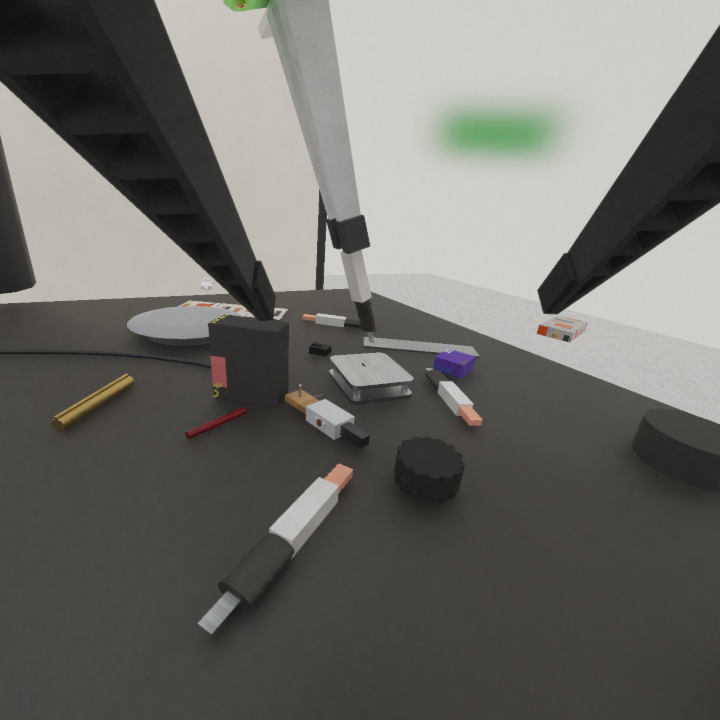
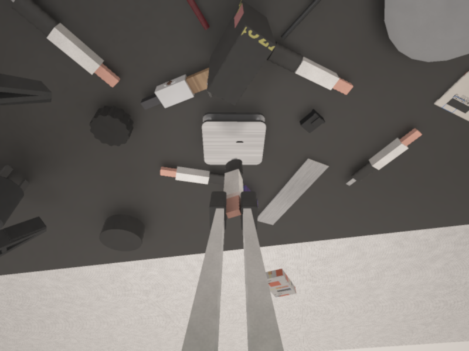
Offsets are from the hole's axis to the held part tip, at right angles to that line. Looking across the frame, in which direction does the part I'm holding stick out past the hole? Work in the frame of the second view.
To the left.

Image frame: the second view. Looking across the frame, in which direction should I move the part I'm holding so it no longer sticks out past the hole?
To the right.

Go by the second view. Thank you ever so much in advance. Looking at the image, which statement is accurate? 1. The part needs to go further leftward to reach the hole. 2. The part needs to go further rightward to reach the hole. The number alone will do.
2

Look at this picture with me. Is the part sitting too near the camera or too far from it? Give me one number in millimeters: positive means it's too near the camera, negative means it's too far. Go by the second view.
-2.0 mm

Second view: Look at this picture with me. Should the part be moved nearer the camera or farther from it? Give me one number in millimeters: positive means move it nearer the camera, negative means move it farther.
+2.0 mm

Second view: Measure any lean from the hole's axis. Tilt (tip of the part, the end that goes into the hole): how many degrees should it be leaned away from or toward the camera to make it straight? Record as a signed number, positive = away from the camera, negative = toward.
-19°

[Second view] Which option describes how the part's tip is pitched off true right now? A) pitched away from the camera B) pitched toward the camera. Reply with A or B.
A
